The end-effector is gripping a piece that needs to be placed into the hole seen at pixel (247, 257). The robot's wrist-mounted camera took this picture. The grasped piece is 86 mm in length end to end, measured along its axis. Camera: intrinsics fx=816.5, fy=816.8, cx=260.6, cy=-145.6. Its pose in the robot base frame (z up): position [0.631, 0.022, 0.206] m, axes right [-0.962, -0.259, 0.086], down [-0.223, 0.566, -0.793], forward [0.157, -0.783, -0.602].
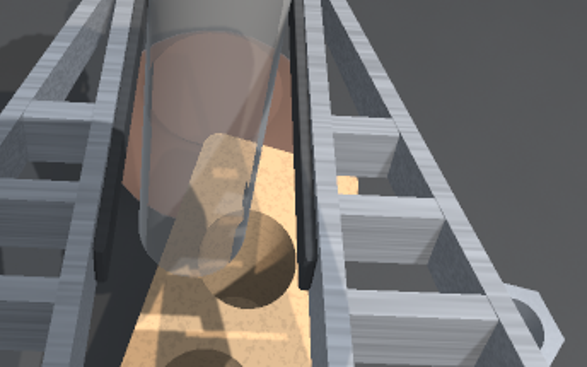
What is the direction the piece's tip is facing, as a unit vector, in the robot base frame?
[0.02, 0.01, -1.00]
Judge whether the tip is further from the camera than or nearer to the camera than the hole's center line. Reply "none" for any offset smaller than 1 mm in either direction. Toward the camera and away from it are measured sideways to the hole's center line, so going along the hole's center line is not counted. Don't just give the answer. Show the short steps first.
Tip at (192, 225), hole at (247, 257)
Gap along the axis ≈ 19.9 mm
Pushed straight in, it lands at (189, 279)
Its miss has a component of 29.1 px nearer to the camera
Scale that way ≈ 5.2 px/mm
Offset = 29.1 / 5.2 = 5.6 mm
Answer: Nearer
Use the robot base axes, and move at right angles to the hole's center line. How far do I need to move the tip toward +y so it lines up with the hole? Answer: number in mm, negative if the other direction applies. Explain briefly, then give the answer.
Move to the right ≈ 10.7 mm, along [-0.98, -0.19, 0.00]
Move further from the camera ≈ 5.6 mm, along [0.19, -0.98, 0.00]
y: 10.7 × -0.19 + 5.6 × -0.98 = -7.5 mm
Answer: -7.5
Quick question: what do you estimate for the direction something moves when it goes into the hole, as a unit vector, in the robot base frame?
[0.00, 0.00, -1.00]
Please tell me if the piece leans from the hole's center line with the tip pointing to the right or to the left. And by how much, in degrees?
1° left
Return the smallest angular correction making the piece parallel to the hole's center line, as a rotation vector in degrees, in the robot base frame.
[0, 1, 0]
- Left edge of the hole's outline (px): (198, 251)
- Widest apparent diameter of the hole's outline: 100 px
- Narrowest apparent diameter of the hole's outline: 97 px
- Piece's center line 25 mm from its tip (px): (202, 143)
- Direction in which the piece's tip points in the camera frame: [-0.11, 0.79, 0.60]
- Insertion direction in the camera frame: [-0.09, 0.79, 0.60]
